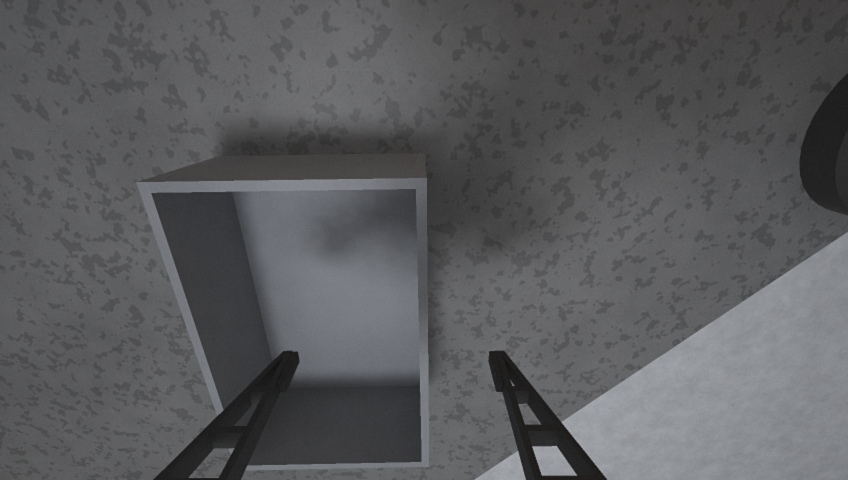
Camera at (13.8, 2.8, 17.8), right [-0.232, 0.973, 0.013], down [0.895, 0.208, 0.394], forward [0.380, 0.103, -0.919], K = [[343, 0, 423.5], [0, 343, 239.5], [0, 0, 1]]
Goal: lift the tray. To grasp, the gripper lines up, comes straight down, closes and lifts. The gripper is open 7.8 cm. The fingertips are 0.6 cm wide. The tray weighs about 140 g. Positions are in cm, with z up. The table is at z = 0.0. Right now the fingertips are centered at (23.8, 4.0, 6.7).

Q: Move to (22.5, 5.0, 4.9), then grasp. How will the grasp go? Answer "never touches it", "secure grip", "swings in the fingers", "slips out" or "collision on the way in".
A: secure grip

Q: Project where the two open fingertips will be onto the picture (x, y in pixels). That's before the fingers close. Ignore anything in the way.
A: (336, 310) and (510, 310)

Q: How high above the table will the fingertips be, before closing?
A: 4.9 cm

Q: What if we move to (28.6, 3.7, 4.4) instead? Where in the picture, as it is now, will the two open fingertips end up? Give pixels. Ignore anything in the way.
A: (298, 395) and (447, 395)

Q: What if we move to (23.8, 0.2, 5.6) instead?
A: (218, 323) and (400, 323)

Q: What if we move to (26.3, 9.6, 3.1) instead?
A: (418, 364) and (558, 363)

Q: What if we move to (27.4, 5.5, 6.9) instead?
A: (322, 427) and (495, 426)
